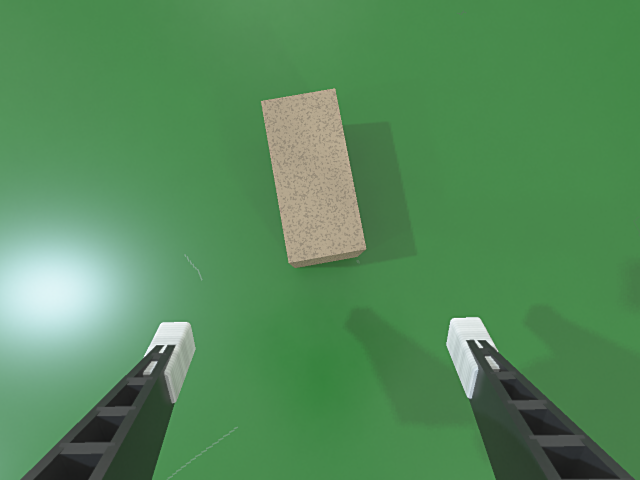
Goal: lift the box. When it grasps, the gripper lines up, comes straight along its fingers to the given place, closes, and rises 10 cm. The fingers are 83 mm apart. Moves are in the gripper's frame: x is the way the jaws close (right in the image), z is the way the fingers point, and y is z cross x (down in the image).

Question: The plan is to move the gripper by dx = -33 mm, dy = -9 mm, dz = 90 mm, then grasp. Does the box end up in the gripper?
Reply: No.

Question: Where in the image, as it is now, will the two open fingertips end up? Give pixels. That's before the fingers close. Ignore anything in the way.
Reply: (172, 203) and (335, 201)

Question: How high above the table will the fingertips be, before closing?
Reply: 22 mm
